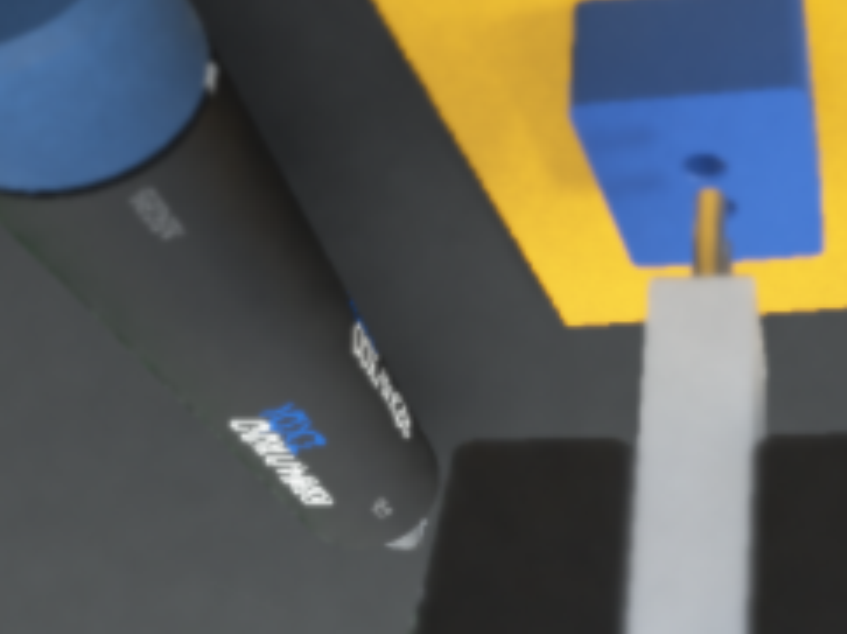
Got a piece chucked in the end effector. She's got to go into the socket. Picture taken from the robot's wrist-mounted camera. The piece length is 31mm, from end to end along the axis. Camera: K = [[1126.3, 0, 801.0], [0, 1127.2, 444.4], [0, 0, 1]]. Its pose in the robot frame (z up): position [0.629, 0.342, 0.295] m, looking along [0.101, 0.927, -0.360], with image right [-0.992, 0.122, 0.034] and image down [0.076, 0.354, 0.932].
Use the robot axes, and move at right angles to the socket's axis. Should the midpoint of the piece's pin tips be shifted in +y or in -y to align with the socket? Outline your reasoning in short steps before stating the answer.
Move right ≈ -0.3 mm, along [-0.98, 0.19, 0.00]
Move away from the camera ≈ 5.1 mm, along [0.19, 0.98, 0.00]
y: -0.3 × 0.19 + 5.1 × 0.98 = 4.9 mm
=> +y
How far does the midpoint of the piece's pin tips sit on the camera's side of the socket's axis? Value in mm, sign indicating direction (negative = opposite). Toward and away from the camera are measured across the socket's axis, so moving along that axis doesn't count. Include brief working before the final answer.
Leading end at (714, 222), socket at (709, 189)
Gap along the axis ≈ 5.9 mm
Pushed straight in, it lands at (714, 146)
Its miss has a component of 43.4 px towards the camera
Scale that way ≈ 8.56 px/mm
Offset = 43.4 / 8.56 = 5.1 mm
=> +5.1
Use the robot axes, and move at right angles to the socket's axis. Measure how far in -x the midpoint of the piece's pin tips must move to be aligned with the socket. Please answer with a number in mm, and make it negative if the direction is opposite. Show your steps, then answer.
Move right ≈ -0.3 mm, along [-0.98, 0.19, 0.00]
Move away from the camera ≈ 5.1 mm, along [0.19, 0.98, 0.00]
x: -0.3 × -0.98 + 5.1 × 0.19 = 1.3 mm
=> -1.3
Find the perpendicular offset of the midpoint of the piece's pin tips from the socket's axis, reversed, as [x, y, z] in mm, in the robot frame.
[1.3, 4.9, 0.0]
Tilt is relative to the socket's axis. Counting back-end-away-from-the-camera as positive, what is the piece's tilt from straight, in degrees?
-3 degrees
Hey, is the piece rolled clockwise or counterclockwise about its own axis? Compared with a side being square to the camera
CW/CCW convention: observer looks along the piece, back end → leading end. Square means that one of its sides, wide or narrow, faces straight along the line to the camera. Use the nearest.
Counterclockwise
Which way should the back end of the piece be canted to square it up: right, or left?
It should be canted right.
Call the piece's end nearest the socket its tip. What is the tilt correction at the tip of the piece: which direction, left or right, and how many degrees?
Left, 2°
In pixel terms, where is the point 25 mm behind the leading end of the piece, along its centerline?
(702, 593)
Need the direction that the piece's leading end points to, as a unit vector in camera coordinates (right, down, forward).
[-0.01, -0.91, 0.41]
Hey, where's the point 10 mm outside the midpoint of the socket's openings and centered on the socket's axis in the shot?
(710, 314)
